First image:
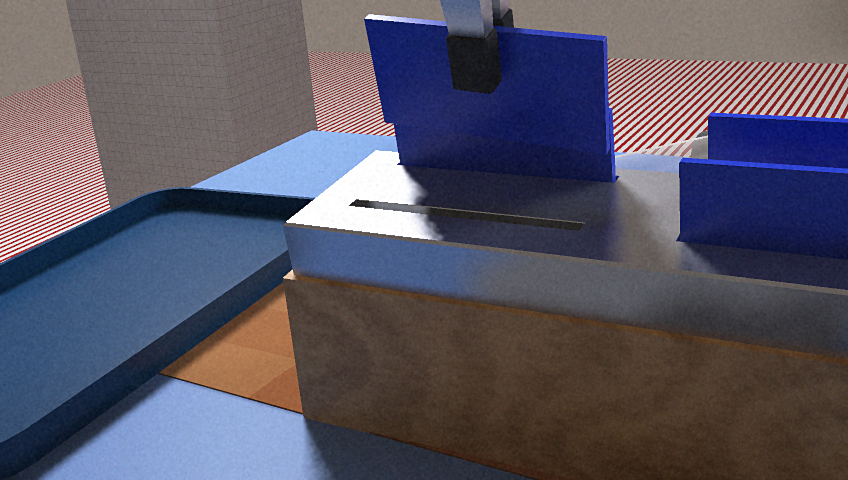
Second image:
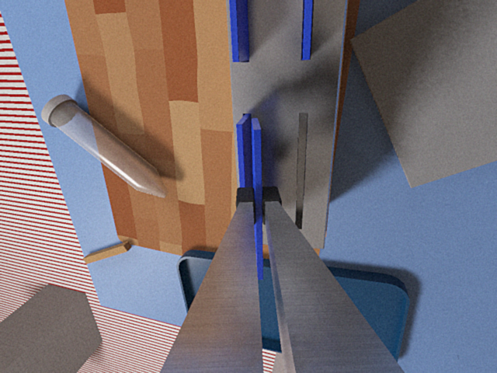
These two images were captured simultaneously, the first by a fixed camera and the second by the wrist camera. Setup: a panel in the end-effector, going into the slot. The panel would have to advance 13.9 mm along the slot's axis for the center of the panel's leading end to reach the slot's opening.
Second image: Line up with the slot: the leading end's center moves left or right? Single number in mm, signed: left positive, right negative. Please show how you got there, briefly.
Leading end at x=255, y=184, slot at x=300, y=176
Gap along the axis ≈ 13.9 mm
Pushed straight in, it lands at x=259, y=174
Its miss has a component of 41.0 px left
Scale that way ≈ 1.74 px/mm
Offset = 41.0 / 1.74 = 23.6 mm
Final answer: -23.6
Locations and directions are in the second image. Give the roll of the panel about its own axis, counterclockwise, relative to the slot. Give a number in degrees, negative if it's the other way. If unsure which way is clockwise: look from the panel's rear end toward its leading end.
0
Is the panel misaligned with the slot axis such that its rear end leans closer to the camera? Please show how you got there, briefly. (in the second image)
If it were straight, the panel would be seen about 26° from end-on
It's seen about 20° from end-on
Its rear end leans 26 - 20 = 6° closer to the camera, so its leading end points farther from the camera
Final answer: Yes
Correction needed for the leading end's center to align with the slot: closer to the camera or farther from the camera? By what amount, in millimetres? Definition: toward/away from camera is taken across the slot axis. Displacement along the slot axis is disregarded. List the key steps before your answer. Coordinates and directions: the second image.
The second image: leading end at x=255, y=184, slot at x=300, y=176
The first image: leading end at x=491, y=135, slot at x=460, y=213
Let g be the gap along the axis, d the offset away from the second image's camera, and s the offset to the right in the second image
s ≈ -23.6 mm
In the second image it looks 4.5 mm out along the axis: 0.4 g + 0.9 d + 0.16 s = 4.5
In the first image it looks 21.4 mm out along the axis: 0.9 g + 0.27 d - 0.34 s = 21.4
Solving: g = 14.0 mm, d = 3.0 mm
Final answer: Closer, 3.0 mm
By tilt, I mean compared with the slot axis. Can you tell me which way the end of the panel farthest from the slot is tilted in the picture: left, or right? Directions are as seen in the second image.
Right
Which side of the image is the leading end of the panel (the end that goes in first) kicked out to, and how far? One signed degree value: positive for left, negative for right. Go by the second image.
10°
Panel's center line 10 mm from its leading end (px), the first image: x=488, y=106
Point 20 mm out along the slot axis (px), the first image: x=451, y=147
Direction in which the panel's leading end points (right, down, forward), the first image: [0.14, 0.76, 0.63]
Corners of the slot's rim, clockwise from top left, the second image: x=299, y=113, x=307, y=113, x=302, y=229, x=294, y=229
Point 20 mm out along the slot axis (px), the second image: x=300, y=192
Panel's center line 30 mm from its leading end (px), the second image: x=258, y=207
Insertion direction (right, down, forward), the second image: [0.17, -0.43, 0.89]
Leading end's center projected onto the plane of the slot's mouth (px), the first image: x=496, y=178
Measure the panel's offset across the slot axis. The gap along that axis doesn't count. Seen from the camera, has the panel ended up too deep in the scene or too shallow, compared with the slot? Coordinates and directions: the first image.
Too deep
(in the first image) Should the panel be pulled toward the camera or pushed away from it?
pulled
